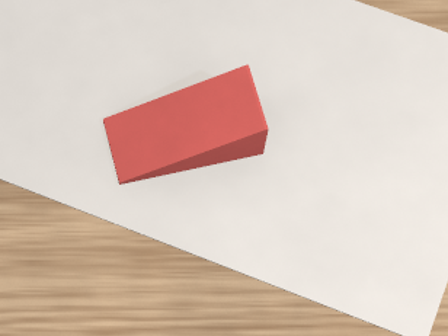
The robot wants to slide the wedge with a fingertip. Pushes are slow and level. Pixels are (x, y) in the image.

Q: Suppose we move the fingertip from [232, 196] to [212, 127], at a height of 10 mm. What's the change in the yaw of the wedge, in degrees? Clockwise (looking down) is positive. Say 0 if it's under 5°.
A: -24
